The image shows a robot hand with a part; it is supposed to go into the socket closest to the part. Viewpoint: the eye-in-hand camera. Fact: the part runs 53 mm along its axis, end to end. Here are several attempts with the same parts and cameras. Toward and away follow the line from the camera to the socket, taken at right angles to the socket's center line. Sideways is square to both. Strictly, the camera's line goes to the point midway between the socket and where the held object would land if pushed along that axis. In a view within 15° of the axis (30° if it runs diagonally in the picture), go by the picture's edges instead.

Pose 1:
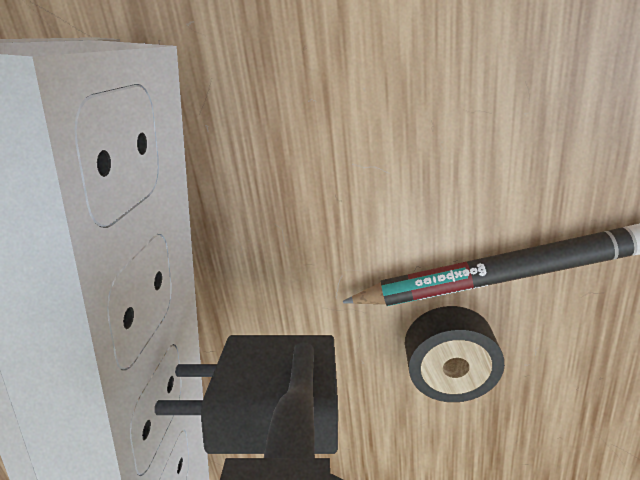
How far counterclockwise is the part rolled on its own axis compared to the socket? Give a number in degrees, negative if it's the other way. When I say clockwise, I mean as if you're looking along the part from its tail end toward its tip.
-9
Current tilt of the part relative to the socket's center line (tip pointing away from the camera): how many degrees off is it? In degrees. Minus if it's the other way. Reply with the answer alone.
0
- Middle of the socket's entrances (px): (159, 405)
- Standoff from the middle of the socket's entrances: 3.3 mm

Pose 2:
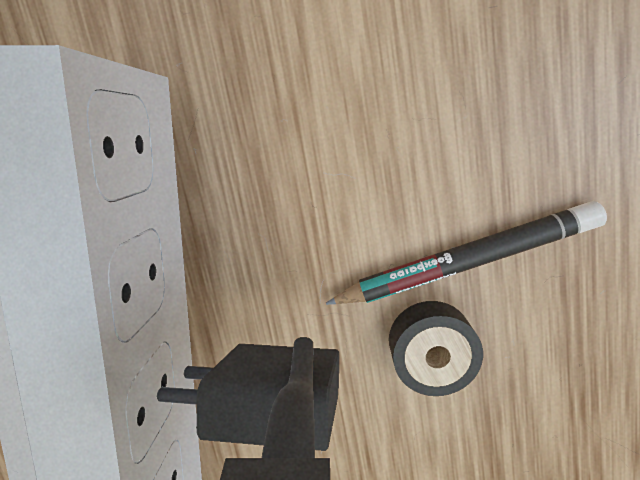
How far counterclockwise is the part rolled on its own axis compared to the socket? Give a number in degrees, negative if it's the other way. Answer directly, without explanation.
-11
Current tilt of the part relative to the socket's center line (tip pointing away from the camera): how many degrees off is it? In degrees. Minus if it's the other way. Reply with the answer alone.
+4
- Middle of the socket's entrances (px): (153, 398)
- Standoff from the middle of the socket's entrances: 8.0 mm

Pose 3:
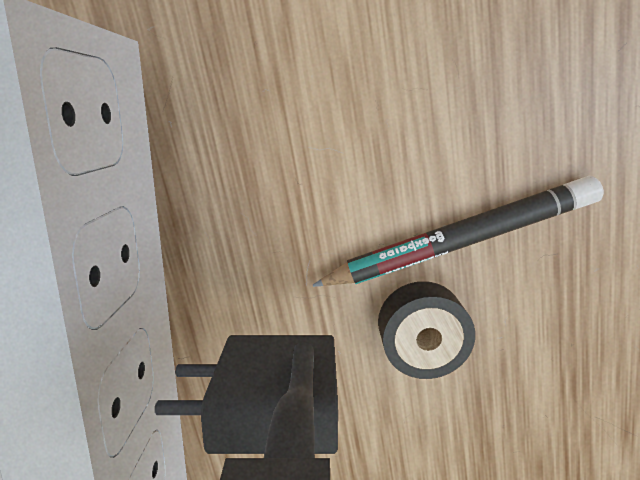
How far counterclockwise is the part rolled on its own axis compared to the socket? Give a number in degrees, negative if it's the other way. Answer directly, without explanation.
0
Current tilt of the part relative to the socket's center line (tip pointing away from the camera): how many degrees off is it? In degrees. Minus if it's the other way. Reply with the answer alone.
0
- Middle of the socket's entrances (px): (129, 387)
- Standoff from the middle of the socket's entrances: 12.0 mm
